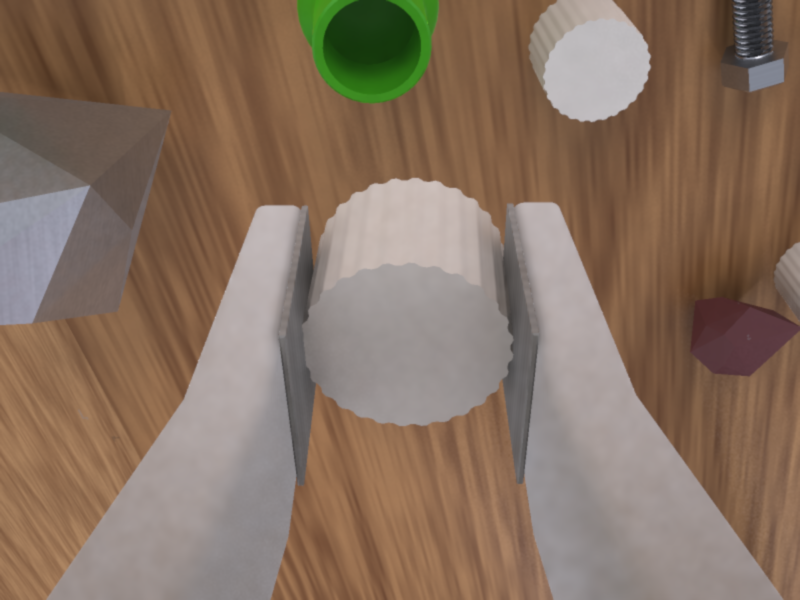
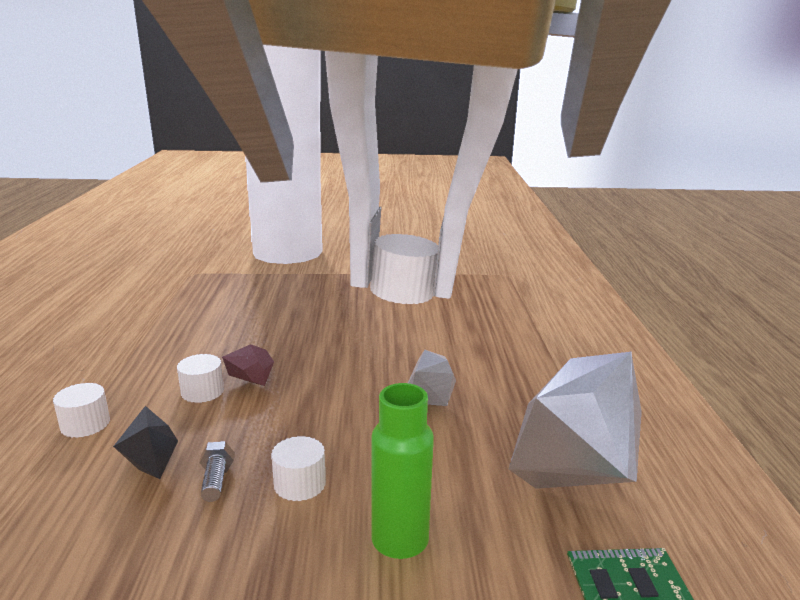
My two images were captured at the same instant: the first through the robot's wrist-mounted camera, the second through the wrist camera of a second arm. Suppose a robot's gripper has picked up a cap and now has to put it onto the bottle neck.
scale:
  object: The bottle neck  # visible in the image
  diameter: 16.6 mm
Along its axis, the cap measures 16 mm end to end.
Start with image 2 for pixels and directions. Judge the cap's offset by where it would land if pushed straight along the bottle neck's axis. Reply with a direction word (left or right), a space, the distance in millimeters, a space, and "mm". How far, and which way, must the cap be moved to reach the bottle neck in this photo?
right 1.4 mm
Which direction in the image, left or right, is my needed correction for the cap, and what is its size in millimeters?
Right, 1.4 mm
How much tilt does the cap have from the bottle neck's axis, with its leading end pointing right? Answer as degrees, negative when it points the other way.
-6
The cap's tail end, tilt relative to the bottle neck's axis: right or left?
right
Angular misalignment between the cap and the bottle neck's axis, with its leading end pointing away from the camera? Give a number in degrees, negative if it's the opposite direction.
1
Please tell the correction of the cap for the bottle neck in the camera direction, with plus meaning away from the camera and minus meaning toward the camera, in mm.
-13.5 mm
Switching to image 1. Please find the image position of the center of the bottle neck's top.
(372, 48)
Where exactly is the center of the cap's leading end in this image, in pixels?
(411, 259)
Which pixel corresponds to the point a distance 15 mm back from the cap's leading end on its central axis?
(406, 342)
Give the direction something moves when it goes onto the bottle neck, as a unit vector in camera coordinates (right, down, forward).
[-0.06, -0.60, 0.80]
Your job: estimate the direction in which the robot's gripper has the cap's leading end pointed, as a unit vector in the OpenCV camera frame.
[0.04, -0.60, 0.80]
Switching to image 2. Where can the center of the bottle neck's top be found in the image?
(403, 395)
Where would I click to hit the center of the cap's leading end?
(401, 290)
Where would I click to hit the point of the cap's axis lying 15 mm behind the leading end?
(407, 248)
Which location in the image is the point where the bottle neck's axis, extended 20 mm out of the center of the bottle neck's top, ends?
(404, 342)
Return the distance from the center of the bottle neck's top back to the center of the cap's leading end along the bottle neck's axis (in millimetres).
32.9 mm
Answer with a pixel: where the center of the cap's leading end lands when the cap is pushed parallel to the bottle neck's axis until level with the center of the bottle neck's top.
(400, 374)
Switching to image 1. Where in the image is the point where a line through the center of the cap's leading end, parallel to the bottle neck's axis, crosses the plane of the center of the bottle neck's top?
(395, 134)
